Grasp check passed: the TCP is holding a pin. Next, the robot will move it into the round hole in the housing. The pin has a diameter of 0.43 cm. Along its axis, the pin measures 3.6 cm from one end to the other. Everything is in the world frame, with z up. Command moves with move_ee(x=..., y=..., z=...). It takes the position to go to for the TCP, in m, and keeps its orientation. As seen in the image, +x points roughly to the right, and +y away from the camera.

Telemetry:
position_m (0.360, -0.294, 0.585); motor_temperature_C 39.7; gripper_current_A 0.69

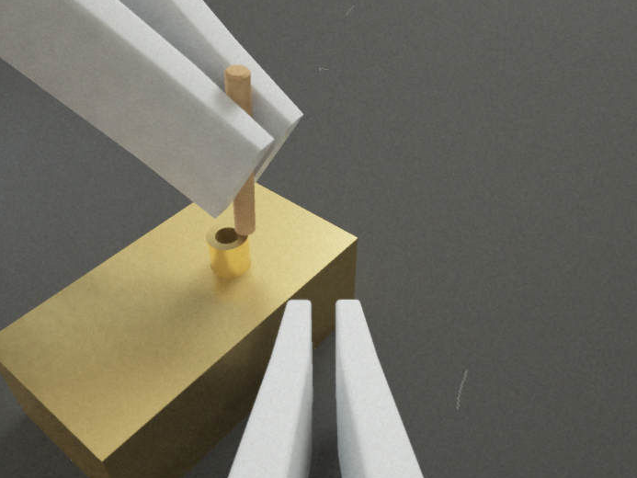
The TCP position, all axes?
(0.360, -0.294, 0.585)
